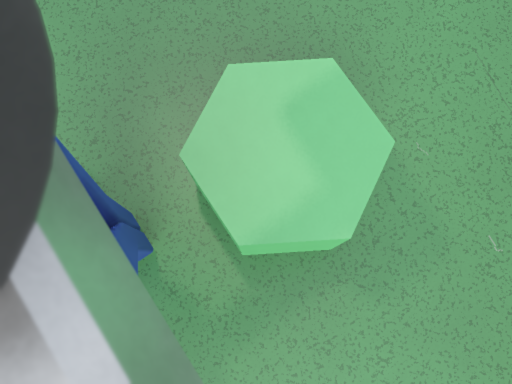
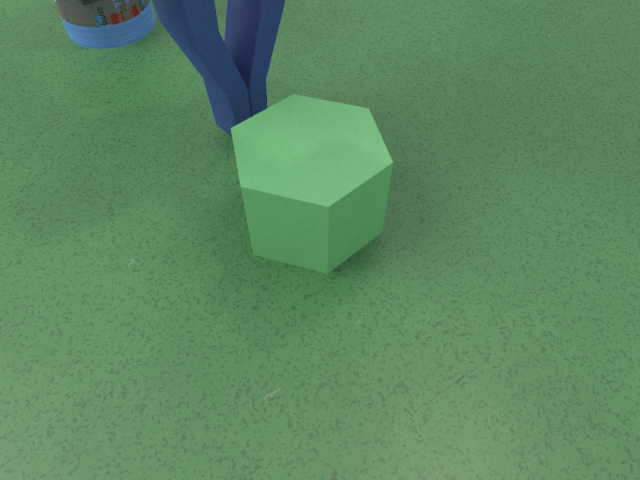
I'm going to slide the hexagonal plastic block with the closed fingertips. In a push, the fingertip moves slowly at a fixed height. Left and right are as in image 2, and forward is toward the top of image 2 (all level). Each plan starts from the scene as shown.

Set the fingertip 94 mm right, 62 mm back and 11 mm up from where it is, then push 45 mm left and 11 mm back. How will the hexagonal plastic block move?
It slides, and turns clockwise by about 30° (seen from above).

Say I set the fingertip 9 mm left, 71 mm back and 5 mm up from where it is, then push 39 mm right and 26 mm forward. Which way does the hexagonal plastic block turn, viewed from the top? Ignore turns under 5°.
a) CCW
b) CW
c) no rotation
b

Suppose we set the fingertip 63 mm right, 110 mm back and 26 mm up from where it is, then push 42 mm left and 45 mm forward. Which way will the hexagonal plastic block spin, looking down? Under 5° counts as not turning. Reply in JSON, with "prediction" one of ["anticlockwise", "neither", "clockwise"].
{"prediction": "clockwise"}

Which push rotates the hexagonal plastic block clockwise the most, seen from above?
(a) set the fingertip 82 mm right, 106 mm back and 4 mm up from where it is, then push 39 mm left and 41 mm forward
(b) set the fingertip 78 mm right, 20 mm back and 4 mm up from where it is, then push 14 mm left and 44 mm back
(b)

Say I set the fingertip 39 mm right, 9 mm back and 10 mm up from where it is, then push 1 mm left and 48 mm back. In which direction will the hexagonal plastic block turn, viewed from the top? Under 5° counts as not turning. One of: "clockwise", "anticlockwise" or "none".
none

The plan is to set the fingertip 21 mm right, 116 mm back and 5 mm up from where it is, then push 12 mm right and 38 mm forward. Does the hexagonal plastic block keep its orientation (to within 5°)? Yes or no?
Yes
